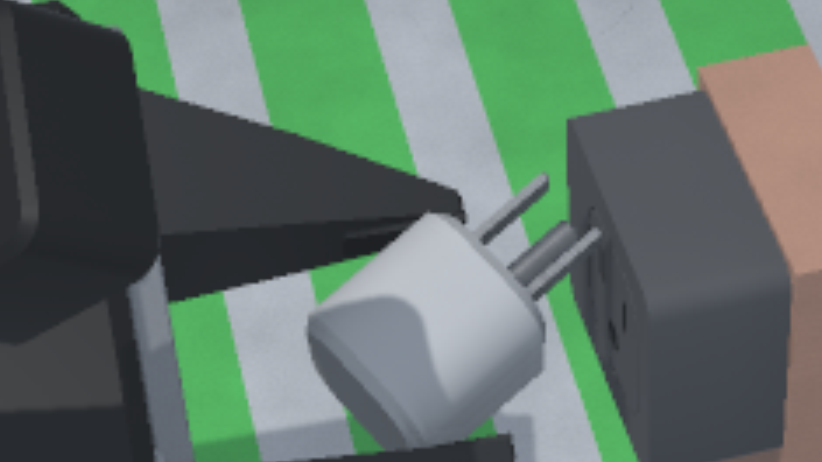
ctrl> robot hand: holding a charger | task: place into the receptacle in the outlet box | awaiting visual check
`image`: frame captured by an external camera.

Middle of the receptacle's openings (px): [613, 311]
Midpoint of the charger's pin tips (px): [572, 217]
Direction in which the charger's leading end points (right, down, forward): [0.74, -0.64, 0.19]
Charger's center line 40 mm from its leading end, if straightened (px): [336, 269]
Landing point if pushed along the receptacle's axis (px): [596, 212]

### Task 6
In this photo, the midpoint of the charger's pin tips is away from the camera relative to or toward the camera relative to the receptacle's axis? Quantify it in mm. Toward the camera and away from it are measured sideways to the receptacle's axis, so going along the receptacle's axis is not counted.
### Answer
Can't tell exactly from this view: somewhere between 6 mm toward and 7 mm away. I'd look again from closer, or from another side.

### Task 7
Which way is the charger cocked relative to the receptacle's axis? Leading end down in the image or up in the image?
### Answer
Up

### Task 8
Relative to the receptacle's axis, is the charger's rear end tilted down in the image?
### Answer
Yes

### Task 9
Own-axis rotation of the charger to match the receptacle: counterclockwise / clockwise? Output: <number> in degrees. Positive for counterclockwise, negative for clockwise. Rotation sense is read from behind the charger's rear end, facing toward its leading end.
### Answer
24

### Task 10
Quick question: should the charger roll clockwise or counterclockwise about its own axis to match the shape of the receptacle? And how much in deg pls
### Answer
Counterclockwise, 24°

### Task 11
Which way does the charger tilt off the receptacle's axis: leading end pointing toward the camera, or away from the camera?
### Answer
Away

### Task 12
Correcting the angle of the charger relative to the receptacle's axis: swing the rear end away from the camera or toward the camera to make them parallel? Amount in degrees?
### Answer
Away, 4°

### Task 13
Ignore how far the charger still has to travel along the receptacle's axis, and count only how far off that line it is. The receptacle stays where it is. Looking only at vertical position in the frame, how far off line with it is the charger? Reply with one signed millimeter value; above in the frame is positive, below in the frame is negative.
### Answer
+17 mm

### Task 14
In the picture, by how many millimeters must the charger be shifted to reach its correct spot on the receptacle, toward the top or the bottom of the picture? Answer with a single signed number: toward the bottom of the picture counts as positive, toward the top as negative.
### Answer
+17 mm
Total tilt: 28°
